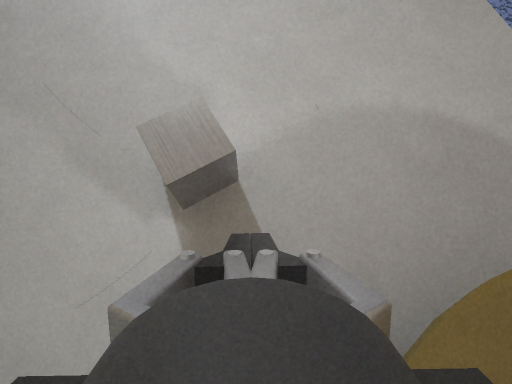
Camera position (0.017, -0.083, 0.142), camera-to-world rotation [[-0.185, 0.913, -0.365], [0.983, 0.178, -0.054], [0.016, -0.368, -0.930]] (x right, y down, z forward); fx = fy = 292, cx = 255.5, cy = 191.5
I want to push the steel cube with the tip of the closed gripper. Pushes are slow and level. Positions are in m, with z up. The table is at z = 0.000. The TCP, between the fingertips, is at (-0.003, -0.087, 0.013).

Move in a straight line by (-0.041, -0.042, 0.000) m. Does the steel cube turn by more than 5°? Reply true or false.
true

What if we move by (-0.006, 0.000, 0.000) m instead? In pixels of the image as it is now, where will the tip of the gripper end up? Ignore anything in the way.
(253, 245)

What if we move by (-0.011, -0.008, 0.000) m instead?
(238, 230)
